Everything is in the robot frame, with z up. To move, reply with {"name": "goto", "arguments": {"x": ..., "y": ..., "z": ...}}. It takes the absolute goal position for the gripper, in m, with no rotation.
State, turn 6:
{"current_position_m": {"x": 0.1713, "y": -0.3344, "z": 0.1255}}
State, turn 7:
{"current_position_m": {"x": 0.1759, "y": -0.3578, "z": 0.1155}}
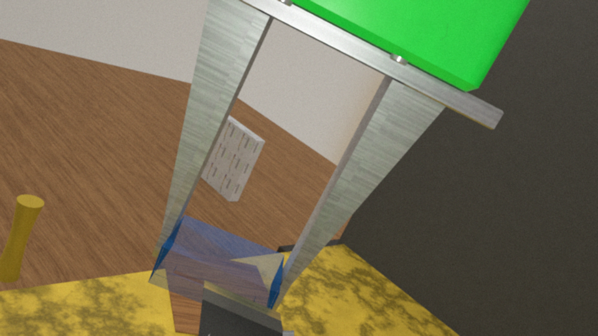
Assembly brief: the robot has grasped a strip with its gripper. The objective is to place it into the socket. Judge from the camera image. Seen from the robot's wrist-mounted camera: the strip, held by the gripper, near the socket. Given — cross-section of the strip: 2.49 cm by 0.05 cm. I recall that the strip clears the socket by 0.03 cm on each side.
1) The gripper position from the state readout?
{"x": 0.1759, "y": -0.3578, "z": 0.1155}
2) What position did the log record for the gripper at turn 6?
{"x": 0.1713, "y": -0.3344, "z": 0.1255}
